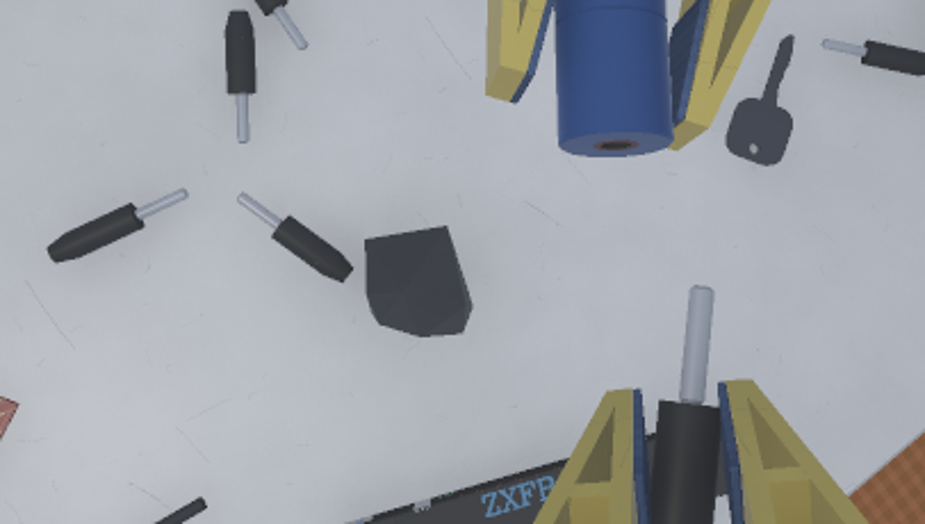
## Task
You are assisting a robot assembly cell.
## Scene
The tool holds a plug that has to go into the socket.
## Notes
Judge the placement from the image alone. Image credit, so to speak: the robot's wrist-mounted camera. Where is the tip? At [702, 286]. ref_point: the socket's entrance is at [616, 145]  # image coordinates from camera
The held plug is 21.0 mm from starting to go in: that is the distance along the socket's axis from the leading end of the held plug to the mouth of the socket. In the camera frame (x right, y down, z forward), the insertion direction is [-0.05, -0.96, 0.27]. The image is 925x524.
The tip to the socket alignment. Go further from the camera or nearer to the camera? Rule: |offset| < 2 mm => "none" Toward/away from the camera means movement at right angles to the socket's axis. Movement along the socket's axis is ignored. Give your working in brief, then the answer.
Tip at [702, 286], socket at [616, 145]
Gap along the axis ≈ 21.0 mm
Pushed straight in, it lands at [694, 158]
Its miss has a component of 16.7 px further from the camera
Scale that way ≈ 1.35 px/mm
Offset = 16.7 / 1.35 = 12.4 mm
So: nearer
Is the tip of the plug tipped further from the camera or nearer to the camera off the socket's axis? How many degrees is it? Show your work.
If it were straight, the plug would be seen about 85° from end-on
It's seen about 84° from end-on
Its tail end leans 85 - 84 = 1° nearer to the camera, so its tip points further from the camera
So: further, 1 degree
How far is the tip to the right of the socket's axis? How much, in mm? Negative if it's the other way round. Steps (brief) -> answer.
Tip at [702, 286], socket at [616, 145]
Gap along the axis ≈ 21.0 mm
Pushed straight in, it lands at [694, 158]
Its miss has a component of 77.1 px to the right
Scale that way ≈ 6.27 px/mm
Offset = 77.1 / 6.27 = 12.3 mm
So: 12.3
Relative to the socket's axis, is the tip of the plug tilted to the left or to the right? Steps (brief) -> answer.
Tip at [702, 286]
30 mm back along its center line: [683, 486]
If it were straight, that would be at [715, 487]
The difference has a component of 32.2 px to the left
At about 6.61 px/mm, that's 32.2 / 6.61 = 4.9 mm
Its tail end leans asin(4.9 / 30) = 9° that way, so its tip points to the right
So: right
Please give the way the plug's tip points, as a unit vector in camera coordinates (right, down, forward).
[0.12, -0.95, 0.28]
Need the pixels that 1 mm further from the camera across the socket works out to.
1.5
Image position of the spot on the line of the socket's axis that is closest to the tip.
[622, 283]
